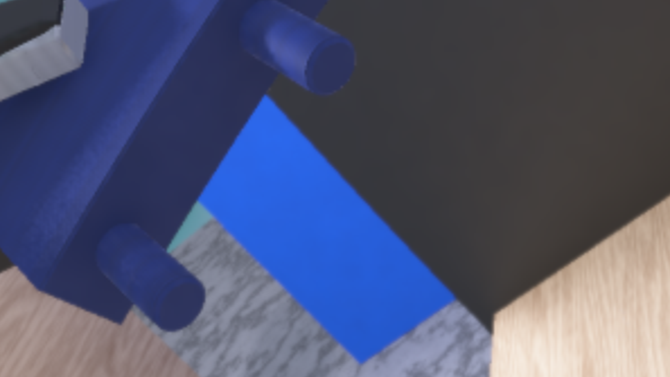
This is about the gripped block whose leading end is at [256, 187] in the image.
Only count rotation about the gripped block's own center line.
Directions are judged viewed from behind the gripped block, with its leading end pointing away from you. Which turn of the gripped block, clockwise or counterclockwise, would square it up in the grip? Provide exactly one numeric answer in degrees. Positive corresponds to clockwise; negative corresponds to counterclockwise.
-14.7

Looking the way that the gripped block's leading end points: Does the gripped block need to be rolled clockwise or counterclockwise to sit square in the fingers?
counterclockwise

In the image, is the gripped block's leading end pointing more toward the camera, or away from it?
toward
